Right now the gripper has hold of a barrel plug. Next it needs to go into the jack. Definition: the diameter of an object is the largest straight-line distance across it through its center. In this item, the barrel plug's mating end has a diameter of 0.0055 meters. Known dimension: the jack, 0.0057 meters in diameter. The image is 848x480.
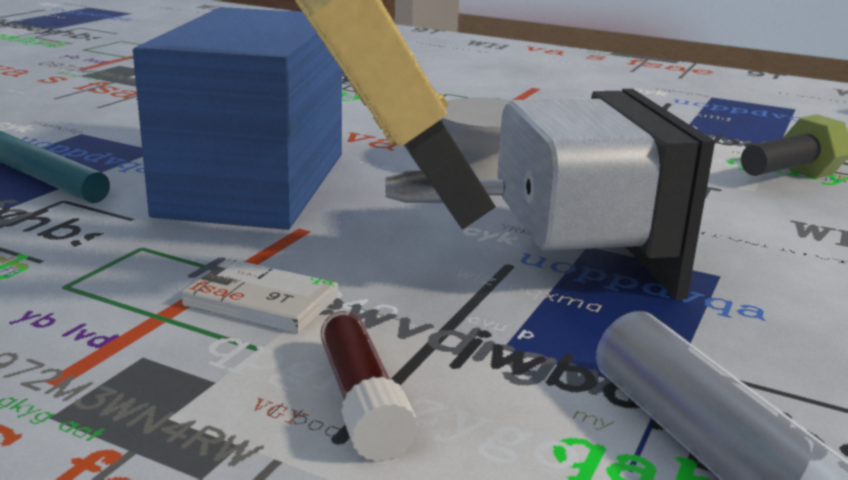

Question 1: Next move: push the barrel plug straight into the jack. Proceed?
No. Swing the barrel plug's tail end 2° down in the image and 6° closer to the camera, pivoting on its tip. Then slide it straight in.
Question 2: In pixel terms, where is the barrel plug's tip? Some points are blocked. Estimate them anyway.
[504, 187]
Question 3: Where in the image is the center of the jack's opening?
[528, 186]
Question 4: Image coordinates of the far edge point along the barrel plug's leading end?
[503, 187]
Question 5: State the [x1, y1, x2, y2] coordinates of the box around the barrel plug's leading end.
[503, 181, 505, 193]
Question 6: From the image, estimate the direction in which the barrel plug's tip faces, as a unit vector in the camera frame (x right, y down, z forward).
[1.00, 0.00, 0.07]
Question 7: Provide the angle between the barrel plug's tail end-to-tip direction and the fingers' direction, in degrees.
57°
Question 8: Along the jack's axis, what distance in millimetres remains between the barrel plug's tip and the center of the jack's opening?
8.7 mm
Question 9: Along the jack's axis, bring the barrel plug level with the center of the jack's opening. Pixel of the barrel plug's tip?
[528, 186]
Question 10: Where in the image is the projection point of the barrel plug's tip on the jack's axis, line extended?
[504, 187]
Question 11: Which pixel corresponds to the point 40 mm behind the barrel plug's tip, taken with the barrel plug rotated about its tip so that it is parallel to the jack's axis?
[388, 191]
